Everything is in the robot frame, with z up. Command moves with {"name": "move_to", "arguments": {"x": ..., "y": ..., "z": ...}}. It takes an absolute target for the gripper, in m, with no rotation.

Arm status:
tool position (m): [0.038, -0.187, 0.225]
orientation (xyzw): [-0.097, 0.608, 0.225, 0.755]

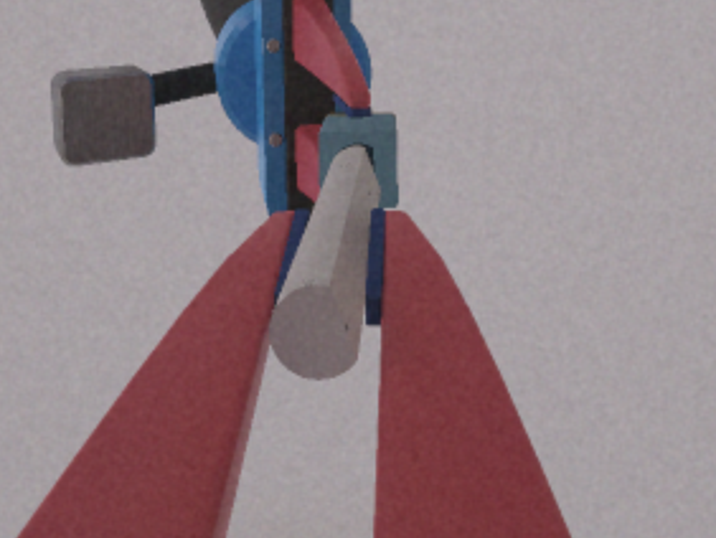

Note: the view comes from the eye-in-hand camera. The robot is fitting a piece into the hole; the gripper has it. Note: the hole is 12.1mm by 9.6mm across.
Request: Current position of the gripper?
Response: [0.038, -0.187, 0.225]
